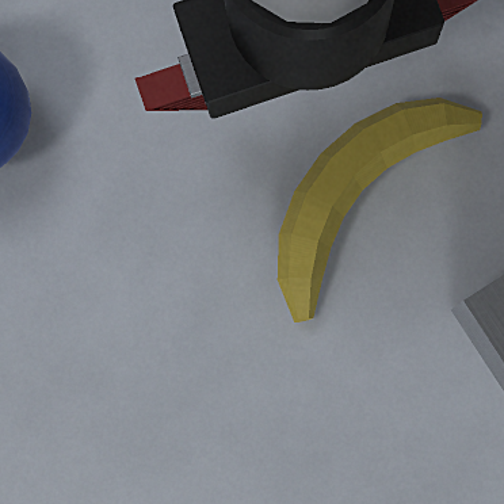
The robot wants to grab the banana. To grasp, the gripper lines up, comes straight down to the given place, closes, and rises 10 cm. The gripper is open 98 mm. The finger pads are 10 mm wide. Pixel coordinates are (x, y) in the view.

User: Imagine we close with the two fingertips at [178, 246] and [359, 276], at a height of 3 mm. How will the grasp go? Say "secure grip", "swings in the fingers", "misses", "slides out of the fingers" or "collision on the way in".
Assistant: secure grip
